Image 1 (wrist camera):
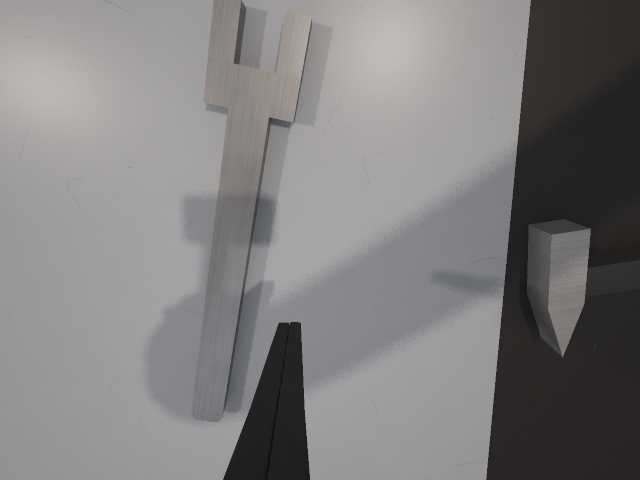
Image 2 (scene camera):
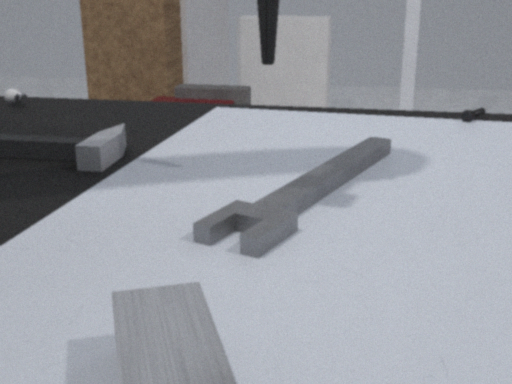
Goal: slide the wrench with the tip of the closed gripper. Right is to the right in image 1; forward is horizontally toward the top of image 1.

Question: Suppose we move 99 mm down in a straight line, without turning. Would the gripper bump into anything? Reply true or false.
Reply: true
